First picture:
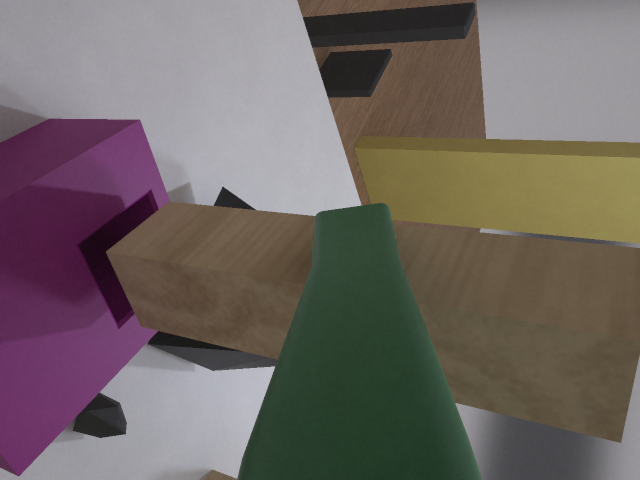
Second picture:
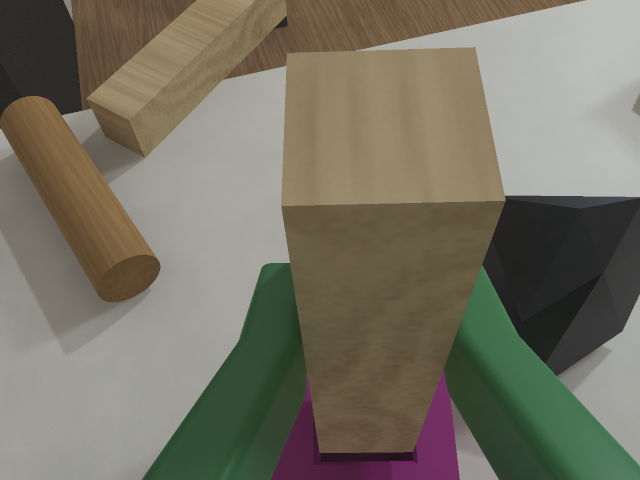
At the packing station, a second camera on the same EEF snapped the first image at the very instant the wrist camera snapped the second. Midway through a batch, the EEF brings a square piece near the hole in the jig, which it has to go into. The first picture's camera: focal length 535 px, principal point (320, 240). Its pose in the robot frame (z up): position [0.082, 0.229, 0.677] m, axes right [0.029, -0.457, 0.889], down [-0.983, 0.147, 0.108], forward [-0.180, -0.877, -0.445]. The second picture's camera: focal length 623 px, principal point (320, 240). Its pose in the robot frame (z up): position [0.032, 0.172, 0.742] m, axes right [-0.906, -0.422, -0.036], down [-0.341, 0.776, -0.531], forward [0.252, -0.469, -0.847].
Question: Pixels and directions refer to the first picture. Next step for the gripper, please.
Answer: It's lined up and straight, so push it straight in.
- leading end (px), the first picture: (155, 263)
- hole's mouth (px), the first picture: (135, 257)
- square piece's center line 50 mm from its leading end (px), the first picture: (318, 290)
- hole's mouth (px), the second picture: (363, 412)
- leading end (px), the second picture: (364, 406)
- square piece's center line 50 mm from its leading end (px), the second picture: (369, 332)
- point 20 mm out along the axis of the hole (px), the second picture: (365, 389)
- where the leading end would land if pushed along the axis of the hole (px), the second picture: (363, 415)
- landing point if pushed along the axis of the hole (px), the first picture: (133, 259)
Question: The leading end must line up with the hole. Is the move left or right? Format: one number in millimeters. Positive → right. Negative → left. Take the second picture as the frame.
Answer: 0
